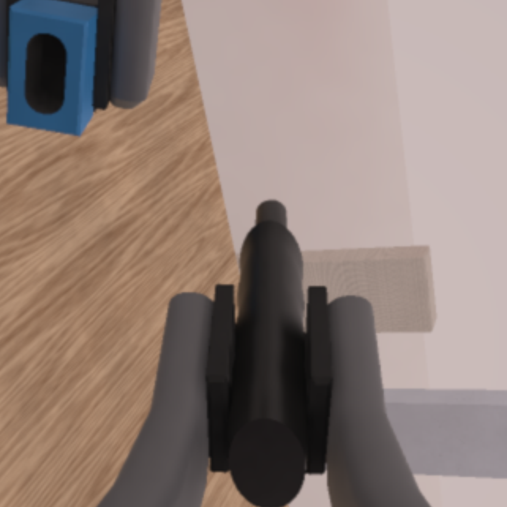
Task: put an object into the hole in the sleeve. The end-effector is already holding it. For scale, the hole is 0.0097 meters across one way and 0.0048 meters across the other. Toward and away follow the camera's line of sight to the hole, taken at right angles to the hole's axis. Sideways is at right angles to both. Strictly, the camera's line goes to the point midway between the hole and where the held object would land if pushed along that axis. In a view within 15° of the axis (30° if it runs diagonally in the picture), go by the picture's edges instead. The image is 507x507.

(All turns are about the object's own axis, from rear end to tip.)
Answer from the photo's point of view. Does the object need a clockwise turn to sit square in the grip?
yes
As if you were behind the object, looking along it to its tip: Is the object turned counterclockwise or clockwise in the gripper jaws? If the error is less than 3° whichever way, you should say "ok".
counterclockwise
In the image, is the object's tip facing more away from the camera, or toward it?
away
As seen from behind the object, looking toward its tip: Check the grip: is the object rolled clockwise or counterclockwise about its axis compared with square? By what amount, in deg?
4° counterclockwise
